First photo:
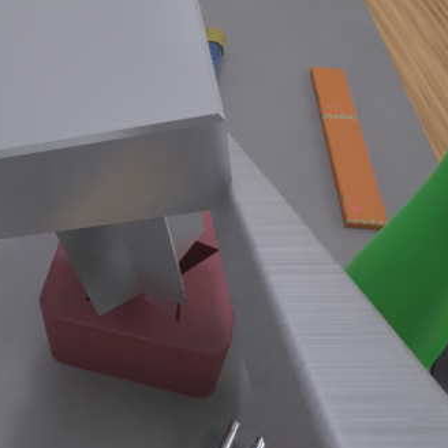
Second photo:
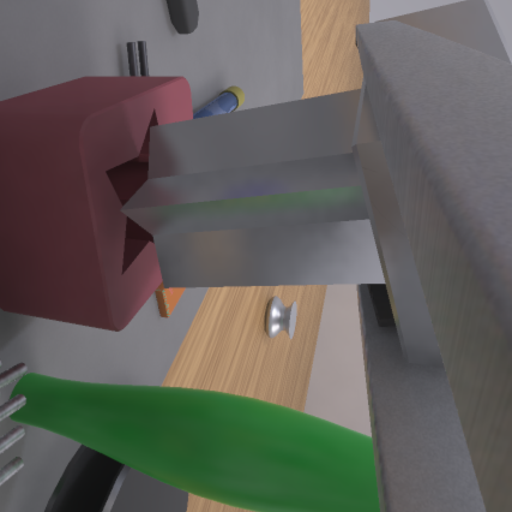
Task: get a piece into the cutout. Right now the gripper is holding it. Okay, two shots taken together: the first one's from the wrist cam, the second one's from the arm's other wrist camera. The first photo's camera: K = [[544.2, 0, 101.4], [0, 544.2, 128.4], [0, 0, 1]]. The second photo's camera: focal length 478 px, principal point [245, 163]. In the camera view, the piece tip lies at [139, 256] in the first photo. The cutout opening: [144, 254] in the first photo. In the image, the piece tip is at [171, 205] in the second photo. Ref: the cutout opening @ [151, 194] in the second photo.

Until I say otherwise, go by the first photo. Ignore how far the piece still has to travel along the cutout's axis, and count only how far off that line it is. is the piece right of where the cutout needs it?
no

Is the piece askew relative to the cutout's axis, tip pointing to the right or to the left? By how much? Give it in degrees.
right, 12°

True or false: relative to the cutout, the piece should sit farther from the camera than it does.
True

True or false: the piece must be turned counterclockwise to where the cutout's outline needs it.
False
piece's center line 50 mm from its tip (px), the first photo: [100, 143]
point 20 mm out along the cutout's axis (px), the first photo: [146, 218]
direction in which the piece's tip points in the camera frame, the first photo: [0.23, 0.69, 0.69]
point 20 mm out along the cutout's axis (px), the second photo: [218, 199]
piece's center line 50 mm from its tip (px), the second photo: [365, 185]
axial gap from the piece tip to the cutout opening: 9 mm
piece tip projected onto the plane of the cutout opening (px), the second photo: [139, 202]
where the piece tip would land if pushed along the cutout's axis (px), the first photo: [139, 272]

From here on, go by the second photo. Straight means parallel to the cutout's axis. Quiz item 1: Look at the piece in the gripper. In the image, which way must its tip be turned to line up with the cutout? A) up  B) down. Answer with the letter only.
A

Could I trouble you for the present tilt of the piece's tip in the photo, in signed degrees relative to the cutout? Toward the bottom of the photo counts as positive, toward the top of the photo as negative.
+9°

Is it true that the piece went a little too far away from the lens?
No

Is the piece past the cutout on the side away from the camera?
No
